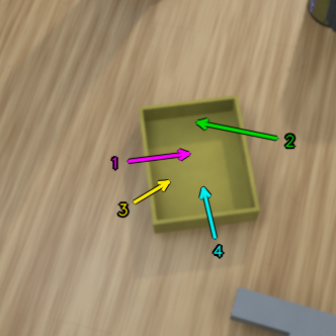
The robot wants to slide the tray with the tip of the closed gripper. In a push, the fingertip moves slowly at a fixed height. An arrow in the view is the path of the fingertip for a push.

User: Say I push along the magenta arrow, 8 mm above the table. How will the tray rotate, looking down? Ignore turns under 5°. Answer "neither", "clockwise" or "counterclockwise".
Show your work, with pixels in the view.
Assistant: The push goes from (129, 161) to (188, 153).
In the view, it goes mostly right.
The center of mass is at (196, 165).
The push's line passes above the center of mass.
Pushing right, above the center of mass, turns it clockwise.
Answer: clockwise
